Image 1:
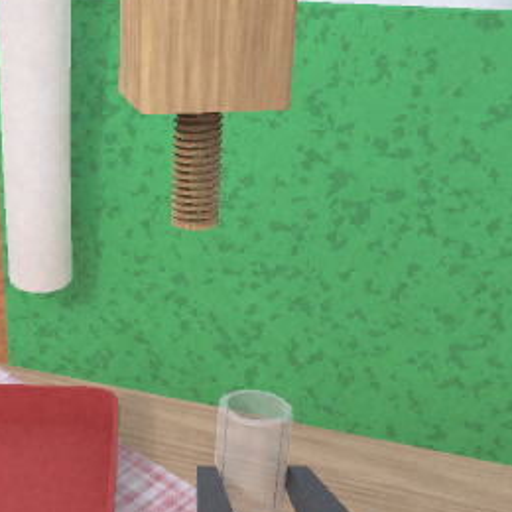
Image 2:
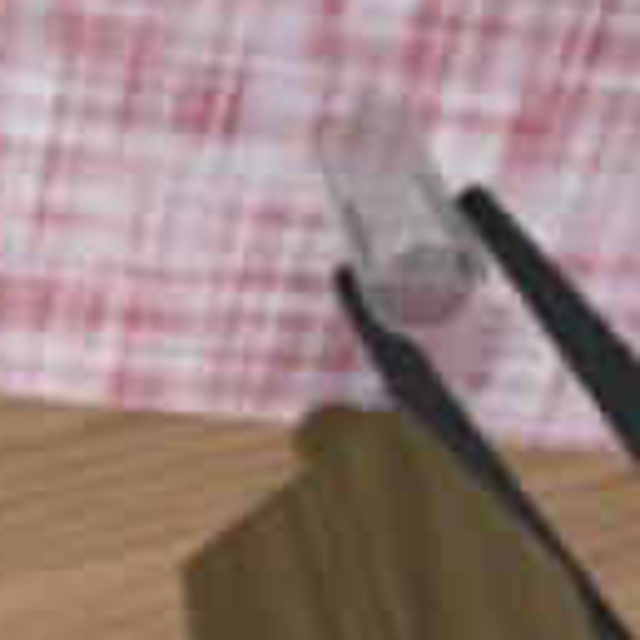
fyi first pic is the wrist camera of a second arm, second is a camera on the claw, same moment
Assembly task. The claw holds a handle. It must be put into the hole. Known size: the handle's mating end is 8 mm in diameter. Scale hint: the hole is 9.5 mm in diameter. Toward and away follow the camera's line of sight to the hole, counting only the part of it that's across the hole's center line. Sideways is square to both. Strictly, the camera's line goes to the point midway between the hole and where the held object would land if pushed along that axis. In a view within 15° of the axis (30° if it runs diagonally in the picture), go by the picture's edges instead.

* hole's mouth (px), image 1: [255, 405]
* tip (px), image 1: [194, 223]
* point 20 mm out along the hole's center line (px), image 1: [265, 293]
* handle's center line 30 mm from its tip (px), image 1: [201, 33]
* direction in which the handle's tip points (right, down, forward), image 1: [0.01, 0.94, 0.35]
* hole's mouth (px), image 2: [426, 285]
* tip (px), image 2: [336, 437]
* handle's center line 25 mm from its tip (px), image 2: [385, 614]
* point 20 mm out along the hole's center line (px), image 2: [468, 380]
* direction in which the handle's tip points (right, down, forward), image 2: [0.00, -0.42, 0.91]
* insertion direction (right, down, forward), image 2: [0.00, -0.38, 0.92]
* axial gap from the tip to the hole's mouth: 29 mm
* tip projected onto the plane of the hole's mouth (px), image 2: [292, 290]
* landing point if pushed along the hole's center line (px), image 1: [185, 384]
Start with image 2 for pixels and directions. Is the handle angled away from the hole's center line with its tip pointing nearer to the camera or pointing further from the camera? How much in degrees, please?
nearer, 1.9°
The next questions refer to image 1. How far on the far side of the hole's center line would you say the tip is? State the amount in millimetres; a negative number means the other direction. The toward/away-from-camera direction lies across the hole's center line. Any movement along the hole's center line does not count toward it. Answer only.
5
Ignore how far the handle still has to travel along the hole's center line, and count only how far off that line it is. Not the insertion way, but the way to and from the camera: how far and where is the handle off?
5 mm too far from the camera
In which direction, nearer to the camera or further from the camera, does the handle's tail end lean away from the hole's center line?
nearer
